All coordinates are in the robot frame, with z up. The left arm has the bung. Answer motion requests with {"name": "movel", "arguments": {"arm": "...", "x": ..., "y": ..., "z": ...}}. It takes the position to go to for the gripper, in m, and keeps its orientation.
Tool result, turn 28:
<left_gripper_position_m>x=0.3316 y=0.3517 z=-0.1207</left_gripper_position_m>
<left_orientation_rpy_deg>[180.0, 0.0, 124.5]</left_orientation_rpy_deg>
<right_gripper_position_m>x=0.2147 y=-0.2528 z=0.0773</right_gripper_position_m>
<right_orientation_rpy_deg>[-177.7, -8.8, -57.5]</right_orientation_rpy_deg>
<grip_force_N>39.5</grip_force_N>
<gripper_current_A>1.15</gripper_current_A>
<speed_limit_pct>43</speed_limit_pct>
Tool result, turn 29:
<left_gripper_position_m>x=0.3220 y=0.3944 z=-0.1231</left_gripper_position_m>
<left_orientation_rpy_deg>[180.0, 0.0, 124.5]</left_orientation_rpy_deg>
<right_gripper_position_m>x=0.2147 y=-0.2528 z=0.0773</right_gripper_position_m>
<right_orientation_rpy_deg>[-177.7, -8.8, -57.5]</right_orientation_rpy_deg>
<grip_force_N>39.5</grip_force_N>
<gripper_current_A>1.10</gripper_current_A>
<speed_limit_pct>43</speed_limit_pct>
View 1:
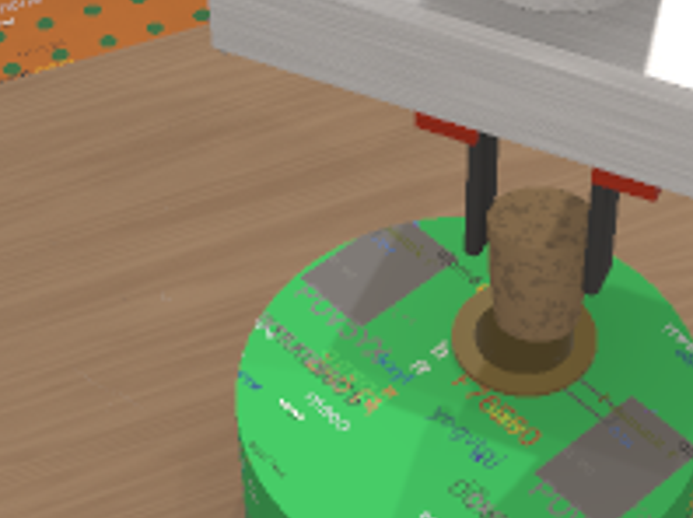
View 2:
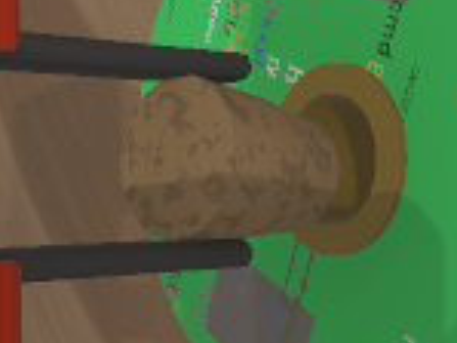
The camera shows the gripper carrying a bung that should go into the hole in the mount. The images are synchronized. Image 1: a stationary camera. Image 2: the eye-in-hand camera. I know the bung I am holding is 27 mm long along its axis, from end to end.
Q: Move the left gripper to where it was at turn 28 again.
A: {"name": "movel", "arguments": {"arm": "left", "x": 0.3316, "y": 0.3517, "z": -0.1207}}
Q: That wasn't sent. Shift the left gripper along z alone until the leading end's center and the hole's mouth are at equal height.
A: {"name": "movel", "arguments": {"arm": "left", "x": 0.3220, "y": 0.3944, "z": -0.1314}}
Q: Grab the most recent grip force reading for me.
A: 39.5 N
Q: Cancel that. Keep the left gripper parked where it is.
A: {"name": "movel", "arguments": {"arm": "left", "x": 0.3220, "y": 0.3944, "z": -0.1231}}
